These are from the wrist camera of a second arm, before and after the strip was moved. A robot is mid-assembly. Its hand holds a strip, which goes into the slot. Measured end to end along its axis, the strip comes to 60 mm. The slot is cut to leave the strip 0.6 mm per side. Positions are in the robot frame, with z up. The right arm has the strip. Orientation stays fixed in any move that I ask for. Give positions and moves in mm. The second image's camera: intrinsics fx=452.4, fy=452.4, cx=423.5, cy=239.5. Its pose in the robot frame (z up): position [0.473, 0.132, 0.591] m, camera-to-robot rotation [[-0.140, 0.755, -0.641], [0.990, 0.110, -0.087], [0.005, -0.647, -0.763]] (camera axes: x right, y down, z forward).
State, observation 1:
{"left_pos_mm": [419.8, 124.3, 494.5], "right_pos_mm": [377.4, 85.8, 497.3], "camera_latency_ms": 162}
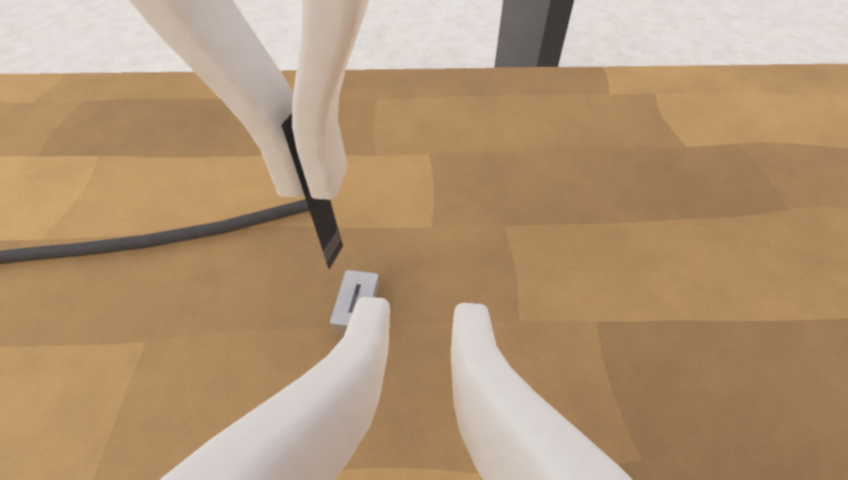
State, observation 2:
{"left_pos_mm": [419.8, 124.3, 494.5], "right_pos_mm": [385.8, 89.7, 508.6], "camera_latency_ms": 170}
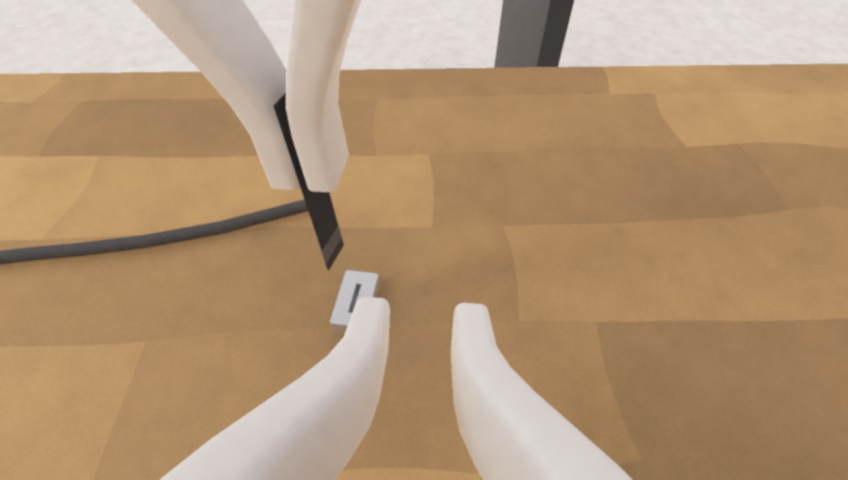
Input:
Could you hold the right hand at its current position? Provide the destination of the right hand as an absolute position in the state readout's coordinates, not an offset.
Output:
[385.8, 89.7, 508.6]
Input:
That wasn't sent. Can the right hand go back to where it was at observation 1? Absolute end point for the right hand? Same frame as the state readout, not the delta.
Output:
[377.4, 85.8, 497.3]
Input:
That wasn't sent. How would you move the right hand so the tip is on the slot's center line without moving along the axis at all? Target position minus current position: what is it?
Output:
[1.6, 4.4, 0.0]
